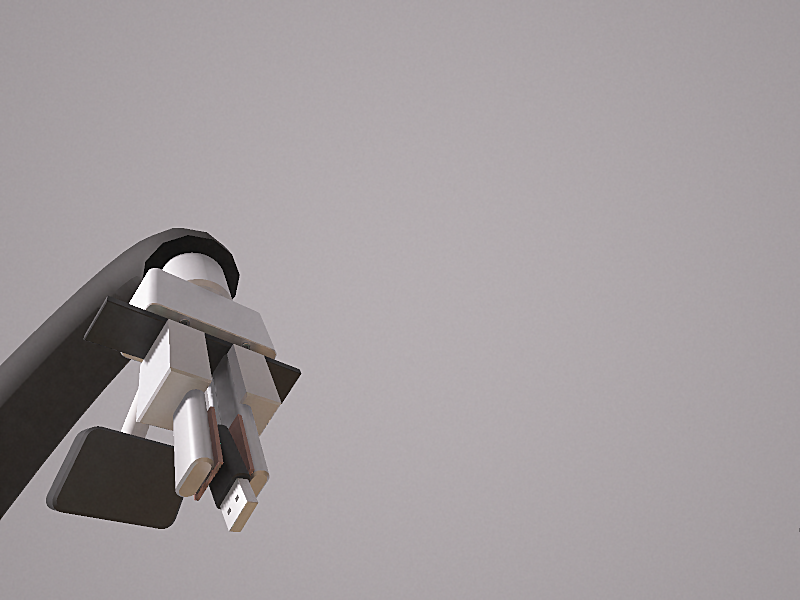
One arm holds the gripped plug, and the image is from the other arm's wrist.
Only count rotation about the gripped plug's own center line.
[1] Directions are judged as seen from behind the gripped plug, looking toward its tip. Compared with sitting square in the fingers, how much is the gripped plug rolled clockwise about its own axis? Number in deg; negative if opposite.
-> 0
